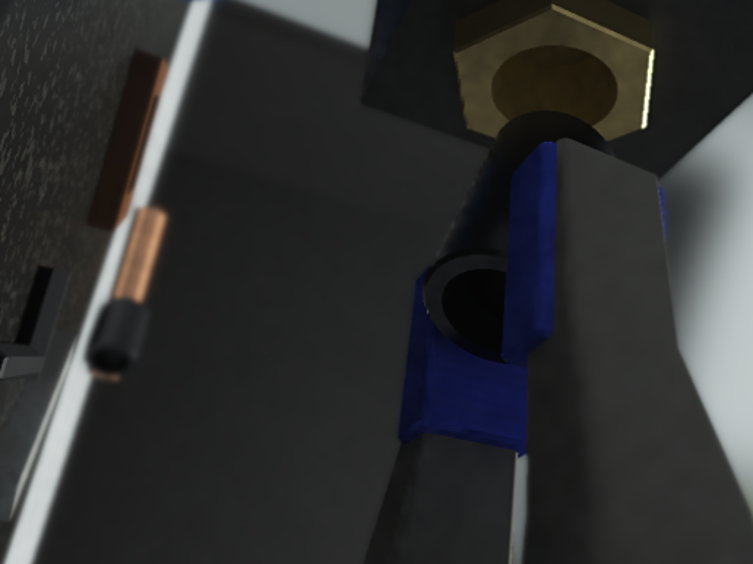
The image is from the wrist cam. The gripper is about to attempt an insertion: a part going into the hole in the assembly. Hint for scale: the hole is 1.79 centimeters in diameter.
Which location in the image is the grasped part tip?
x=553, y=167

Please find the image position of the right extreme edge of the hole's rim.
x=617, y=93

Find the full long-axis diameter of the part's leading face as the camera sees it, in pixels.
130

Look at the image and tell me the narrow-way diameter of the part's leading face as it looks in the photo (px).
105

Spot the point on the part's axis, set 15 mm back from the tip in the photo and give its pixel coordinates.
x=526, y=237

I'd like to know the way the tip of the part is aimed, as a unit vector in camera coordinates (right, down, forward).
[0.19, -0.66, 0.72]

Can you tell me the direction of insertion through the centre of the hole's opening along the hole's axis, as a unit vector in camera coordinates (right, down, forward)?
[-0.01, -0.87, 0.50]

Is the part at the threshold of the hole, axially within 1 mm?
no

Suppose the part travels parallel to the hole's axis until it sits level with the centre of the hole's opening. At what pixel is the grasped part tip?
x=554, y=93

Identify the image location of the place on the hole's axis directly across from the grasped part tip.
x=554, y=166

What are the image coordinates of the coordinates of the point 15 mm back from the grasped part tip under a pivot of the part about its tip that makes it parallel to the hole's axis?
x=552, y=263

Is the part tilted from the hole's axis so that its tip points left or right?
right

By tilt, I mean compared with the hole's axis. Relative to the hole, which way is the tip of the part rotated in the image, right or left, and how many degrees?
Right, 12.2 degrees

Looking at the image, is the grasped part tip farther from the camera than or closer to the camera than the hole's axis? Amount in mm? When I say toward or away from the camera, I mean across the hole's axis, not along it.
0.2 mm farther

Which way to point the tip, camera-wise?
Toward the camera.

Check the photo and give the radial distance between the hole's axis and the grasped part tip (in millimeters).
0.2
